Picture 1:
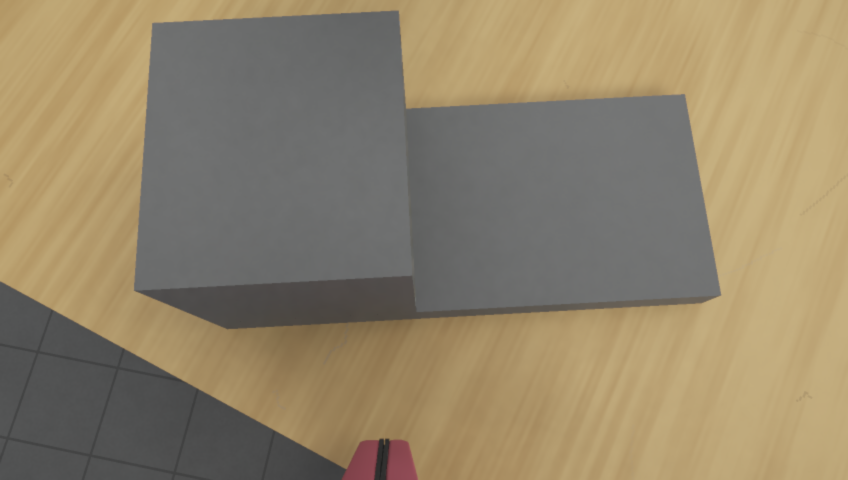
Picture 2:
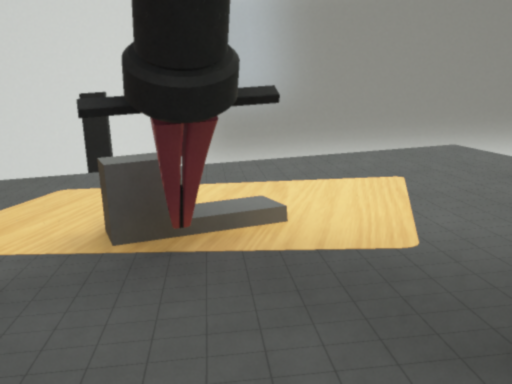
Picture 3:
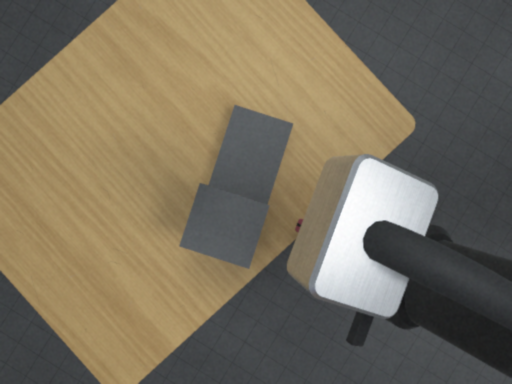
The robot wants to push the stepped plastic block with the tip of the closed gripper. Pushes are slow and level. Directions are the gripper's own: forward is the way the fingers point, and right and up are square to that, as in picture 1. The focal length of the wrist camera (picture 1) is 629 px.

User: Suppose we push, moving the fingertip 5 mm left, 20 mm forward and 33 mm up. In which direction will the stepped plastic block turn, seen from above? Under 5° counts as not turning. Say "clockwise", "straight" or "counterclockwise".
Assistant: straight
